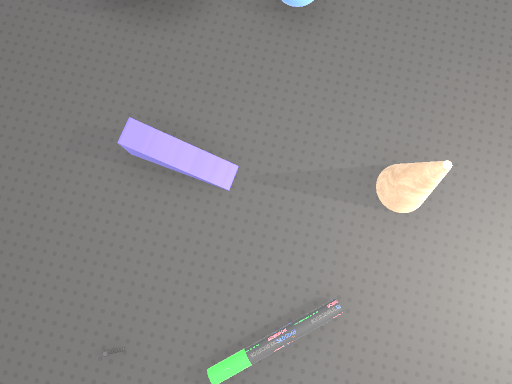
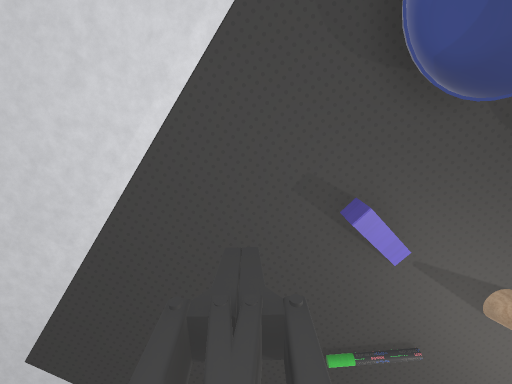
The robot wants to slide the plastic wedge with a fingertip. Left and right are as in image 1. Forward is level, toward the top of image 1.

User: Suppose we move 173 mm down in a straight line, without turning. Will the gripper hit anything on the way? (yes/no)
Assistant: no
